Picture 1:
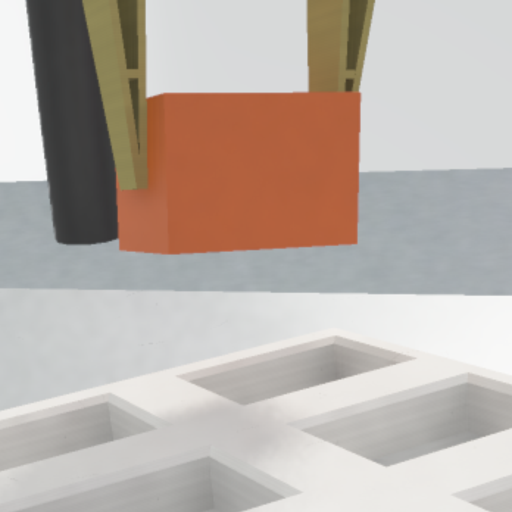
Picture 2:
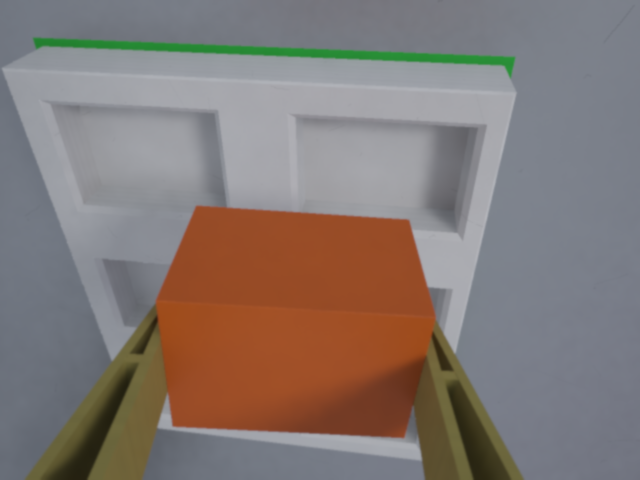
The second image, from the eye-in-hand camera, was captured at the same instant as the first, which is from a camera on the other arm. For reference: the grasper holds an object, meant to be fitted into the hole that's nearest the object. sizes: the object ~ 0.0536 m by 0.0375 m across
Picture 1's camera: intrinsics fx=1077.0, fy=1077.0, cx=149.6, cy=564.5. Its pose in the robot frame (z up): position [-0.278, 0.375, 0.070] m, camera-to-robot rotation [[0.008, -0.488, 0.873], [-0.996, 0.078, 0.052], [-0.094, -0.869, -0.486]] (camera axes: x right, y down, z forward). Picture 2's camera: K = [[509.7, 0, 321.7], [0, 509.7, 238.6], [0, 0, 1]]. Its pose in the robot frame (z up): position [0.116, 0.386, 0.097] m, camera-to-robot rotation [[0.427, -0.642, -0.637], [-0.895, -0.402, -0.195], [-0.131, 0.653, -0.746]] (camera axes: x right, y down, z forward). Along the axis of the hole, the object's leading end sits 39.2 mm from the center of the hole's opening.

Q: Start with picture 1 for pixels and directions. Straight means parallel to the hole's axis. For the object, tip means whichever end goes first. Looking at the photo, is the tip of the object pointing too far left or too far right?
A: It's pointing too far left.
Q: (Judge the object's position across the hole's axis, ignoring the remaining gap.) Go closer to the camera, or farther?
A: Farther.
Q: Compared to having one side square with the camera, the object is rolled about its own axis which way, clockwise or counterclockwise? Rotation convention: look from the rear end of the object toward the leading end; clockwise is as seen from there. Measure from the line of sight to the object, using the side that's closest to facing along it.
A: Counterclockwise
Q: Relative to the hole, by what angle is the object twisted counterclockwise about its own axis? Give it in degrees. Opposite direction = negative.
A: -4
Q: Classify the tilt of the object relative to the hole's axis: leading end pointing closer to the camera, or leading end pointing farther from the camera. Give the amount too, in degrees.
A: 7 degrees closer
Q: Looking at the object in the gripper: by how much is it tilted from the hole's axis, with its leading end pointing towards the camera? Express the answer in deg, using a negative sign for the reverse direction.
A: +7
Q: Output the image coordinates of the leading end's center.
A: [235, 247]
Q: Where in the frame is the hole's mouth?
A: [293, 367]
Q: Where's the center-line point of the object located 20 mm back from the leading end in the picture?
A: [234, 169]
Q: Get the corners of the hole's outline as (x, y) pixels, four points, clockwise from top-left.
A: [183, 375], [333, 337], [408, 358], [246, 402]
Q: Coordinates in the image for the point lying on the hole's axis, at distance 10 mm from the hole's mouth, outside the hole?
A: [291, 334]
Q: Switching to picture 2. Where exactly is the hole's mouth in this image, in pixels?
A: [380, 181]
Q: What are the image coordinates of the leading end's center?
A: [299, 271]
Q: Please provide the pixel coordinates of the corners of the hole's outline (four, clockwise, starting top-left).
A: [294, 120], [478, 130], [457, 236], [297, 224]
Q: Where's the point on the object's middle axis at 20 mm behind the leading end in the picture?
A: [296, 322]
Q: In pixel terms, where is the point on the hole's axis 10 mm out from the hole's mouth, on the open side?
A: [379, 198]
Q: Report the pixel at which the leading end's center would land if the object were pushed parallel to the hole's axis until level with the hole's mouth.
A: [319, 195]
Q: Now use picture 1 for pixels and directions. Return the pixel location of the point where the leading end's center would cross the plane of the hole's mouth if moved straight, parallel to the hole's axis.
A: [247, 387]
